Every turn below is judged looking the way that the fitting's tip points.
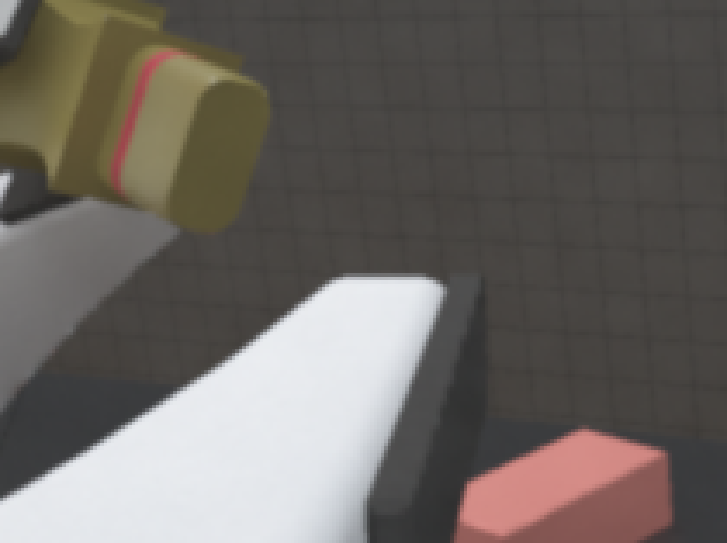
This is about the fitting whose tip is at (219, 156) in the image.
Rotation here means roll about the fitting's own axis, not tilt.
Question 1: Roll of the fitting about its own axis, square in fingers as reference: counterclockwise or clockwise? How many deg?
clockwise, 17.4°
